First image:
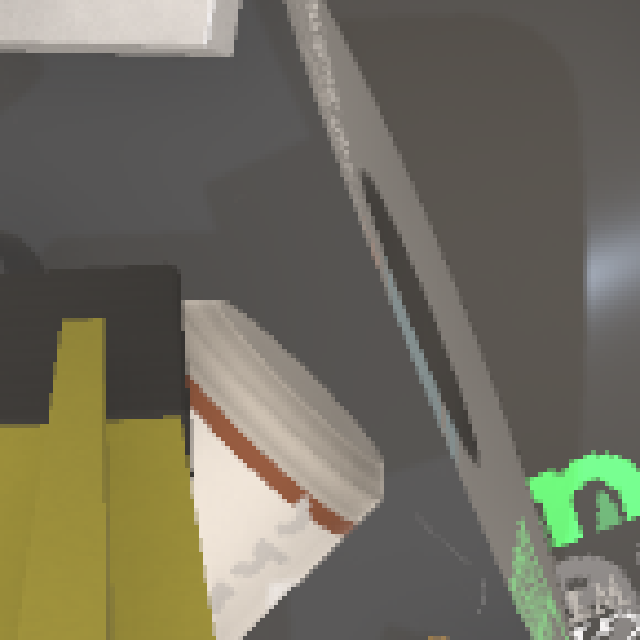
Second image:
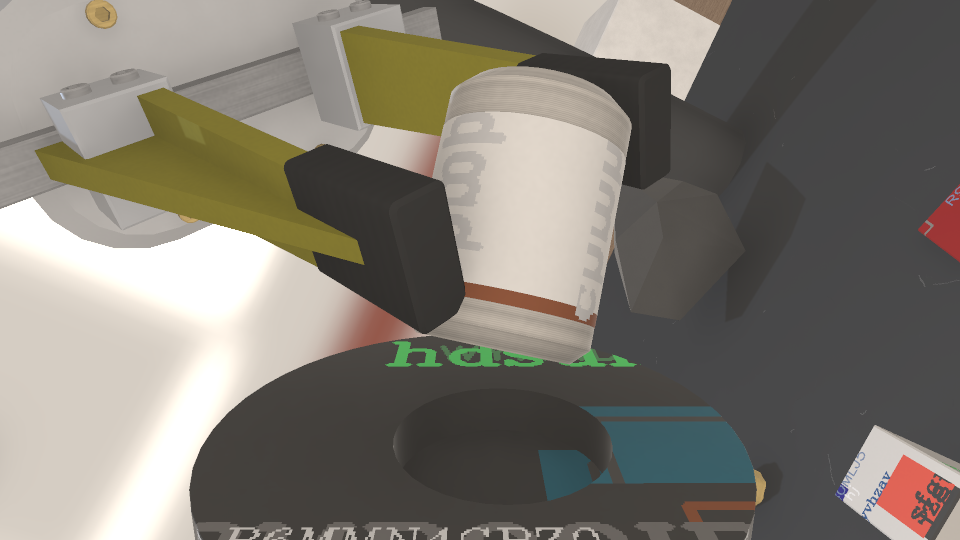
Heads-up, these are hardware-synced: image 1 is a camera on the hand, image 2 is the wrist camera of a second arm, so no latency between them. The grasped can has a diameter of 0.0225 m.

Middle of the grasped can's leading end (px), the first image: [301, 380]
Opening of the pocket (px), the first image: [419, 316]
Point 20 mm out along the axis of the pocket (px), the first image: [190, 406]
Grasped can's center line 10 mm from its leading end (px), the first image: [214, 468]
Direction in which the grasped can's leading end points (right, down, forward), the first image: [0.68, -0.70, -0.21]
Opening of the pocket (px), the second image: [502, 436]
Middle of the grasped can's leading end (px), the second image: [492, 348]
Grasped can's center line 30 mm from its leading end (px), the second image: [540, 109]
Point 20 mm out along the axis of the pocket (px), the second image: [504, 277]
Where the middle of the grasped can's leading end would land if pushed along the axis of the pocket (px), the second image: [491, 429]
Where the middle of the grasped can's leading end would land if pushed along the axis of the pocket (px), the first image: [427, 331]
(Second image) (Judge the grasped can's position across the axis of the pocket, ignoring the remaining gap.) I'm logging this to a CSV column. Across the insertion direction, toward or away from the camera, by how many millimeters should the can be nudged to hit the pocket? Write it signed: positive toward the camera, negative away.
2
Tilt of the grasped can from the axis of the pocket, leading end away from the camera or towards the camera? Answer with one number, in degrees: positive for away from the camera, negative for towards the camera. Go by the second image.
-22
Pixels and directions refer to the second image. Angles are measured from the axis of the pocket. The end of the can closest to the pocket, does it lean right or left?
It leans left.
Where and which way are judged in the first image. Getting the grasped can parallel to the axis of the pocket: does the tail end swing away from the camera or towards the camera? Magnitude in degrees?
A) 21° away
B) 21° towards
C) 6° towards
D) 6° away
C
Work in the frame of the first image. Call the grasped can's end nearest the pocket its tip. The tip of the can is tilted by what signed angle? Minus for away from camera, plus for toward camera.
+6°
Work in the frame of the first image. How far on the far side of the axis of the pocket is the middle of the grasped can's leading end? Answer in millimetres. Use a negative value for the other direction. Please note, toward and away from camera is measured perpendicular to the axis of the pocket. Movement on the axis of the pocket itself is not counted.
-2
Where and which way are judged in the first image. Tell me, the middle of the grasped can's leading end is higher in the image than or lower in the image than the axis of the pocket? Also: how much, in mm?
Lower, 1 mm
